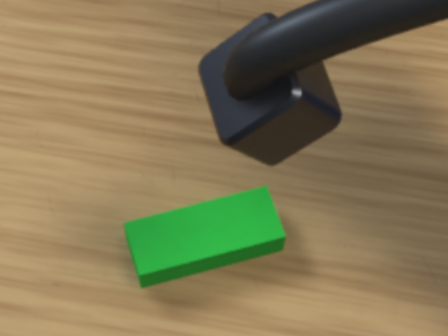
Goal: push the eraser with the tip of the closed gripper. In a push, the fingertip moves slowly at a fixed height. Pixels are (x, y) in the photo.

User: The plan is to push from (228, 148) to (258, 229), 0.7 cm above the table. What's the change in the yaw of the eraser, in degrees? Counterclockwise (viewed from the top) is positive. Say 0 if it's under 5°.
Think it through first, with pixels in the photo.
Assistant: In the photo, it goes mostly down.
The center of mass is at (204, 236).
The push's line passes right of the center of mass.
Pushing down, right of the center of mass, turns it clockwise.
Answer: -44
